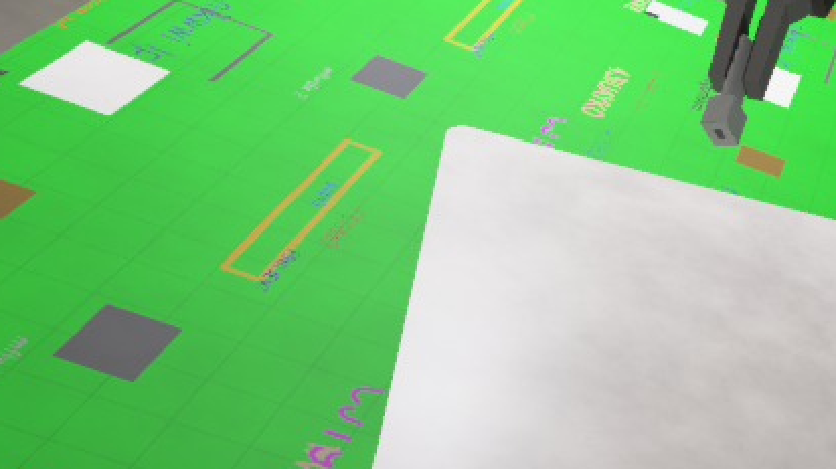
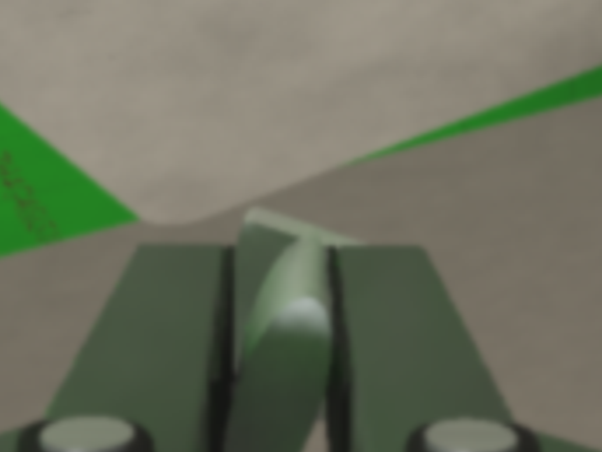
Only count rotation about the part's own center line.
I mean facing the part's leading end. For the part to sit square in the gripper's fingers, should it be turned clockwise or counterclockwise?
clockwise
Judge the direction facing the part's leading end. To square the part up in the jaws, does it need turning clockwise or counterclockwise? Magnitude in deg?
clockwise, 18 deg
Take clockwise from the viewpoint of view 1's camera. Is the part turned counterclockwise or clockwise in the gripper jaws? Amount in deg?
counterclockwise, 18 deg
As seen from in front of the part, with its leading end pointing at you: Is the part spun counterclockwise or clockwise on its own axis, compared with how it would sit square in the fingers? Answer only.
counterclockwise
